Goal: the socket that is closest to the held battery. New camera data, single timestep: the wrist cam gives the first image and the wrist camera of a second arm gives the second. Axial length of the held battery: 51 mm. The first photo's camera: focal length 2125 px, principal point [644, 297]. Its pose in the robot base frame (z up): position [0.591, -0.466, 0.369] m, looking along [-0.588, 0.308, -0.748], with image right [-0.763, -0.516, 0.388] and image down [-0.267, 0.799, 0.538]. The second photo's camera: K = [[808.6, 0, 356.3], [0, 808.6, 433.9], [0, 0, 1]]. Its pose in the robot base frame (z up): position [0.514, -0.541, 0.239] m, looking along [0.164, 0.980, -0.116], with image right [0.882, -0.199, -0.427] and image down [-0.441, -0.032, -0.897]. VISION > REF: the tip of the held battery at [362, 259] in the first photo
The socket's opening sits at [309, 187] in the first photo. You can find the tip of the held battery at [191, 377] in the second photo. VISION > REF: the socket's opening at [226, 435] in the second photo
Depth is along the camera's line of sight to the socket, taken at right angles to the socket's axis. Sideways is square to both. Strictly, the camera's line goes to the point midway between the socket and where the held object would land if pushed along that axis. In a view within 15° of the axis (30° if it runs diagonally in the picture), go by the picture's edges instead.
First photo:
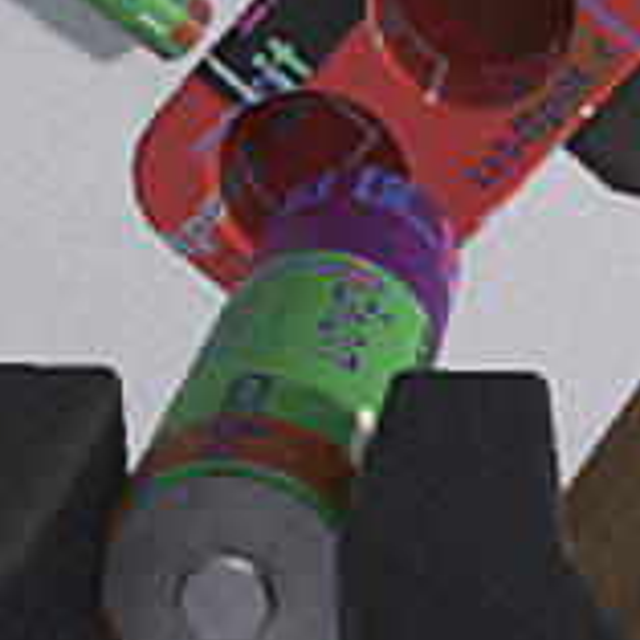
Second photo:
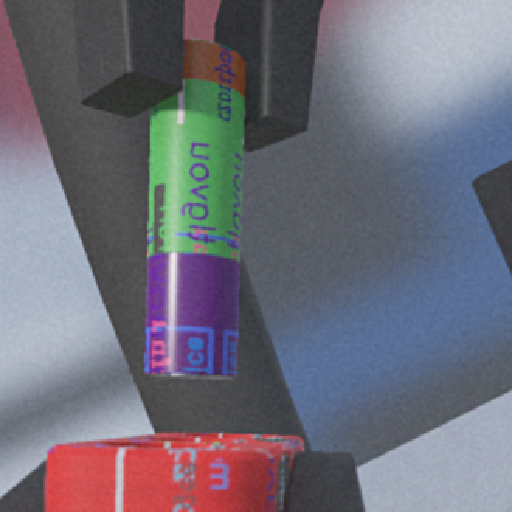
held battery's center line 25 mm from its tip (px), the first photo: [308, 396]
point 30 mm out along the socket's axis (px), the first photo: [234, 331]
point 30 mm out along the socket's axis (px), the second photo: [231, 248]
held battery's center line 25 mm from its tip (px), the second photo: [195, 218]
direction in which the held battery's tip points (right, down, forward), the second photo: [-0.03, 1.00, 0.03]
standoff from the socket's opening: 9.2 mm
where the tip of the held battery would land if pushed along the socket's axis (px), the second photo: [189, 435]
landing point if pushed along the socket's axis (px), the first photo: [378, 219]
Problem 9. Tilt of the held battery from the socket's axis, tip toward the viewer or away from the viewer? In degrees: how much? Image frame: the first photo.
0°
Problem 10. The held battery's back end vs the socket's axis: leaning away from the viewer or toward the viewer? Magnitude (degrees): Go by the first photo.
0°
